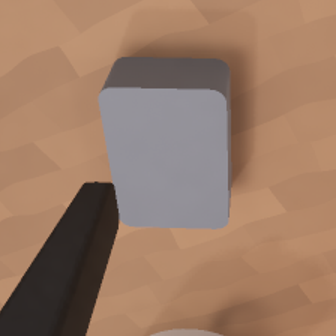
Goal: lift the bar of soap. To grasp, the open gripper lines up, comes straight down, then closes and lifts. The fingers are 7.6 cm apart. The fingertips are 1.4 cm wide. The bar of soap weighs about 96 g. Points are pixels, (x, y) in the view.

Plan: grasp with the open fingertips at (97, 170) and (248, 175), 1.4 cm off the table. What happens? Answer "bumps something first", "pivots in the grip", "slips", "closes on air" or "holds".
holds
